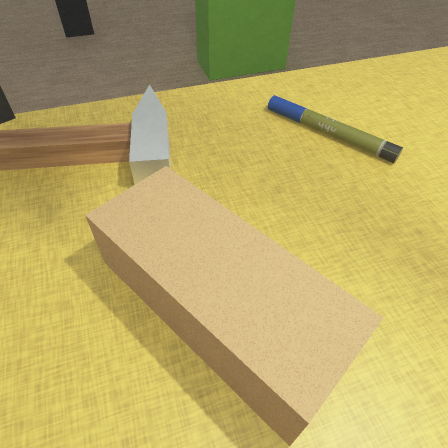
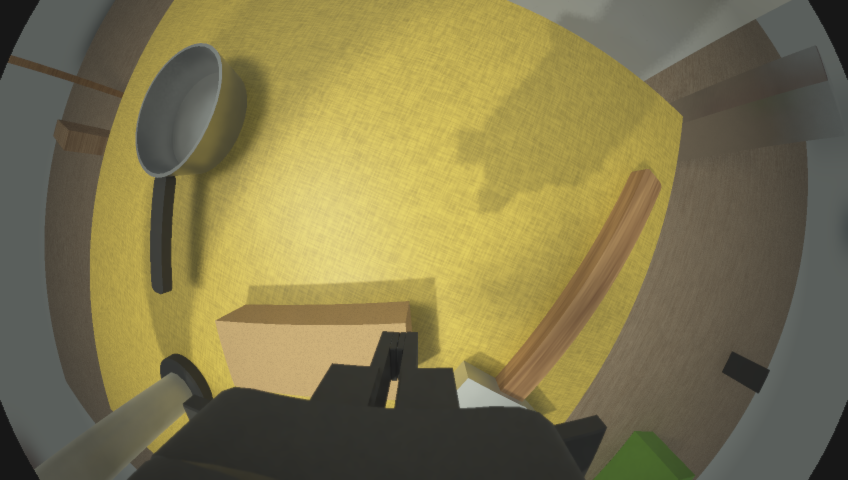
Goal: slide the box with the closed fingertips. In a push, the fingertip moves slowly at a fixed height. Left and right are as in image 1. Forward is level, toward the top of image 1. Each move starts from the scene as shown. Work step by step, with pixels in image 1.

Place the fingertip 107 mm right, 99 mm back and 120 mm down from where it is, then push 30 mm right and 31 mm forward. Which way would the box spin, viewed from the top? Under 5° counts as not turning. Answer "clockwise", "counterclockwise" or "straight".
Center of mass: (218, 285)
Path: (232, 436) to (284, 373)
Looking along the push, its line passes 59 mm right of the center of mass.
Pushing on the right turns it counterclockwise.
Answer: counterclockwise

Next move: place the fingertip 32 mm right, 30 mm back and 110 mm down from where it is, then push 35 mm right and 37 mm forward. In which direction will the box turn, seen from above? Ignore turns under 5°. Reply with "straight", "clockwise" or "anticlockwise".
Center of mass: (218, 285)
Path: (108, 302) to (171, 254)
Looking along the push, its line passes 44 mm left of the center of mass.
Pushing on the left turns it clockwise.
Answer: clockwise

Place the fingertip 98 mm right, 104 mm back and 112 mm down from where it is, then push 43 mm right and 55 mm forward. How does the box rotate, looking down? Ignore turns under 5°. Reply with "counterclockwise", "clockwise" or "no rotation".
Center of mass: (218, 285)
Path: (215, 443) to (291, 334)
Looking along the push, its line passes 50 mm right of the center of mass.
Pushing on the right turns it counterclockwise.
Answer: counterclockwise

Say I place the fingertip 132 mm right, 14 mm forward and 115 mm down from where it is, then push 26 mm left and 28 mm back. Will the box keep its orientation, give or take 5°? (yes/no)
Center of mass: (218, 285)
Path: (266, 252) to (230, 285)
Looking along the push, its line passes 1 mm right of the center of mass.
That leaves almost no lever to turn it.
Answer: yes
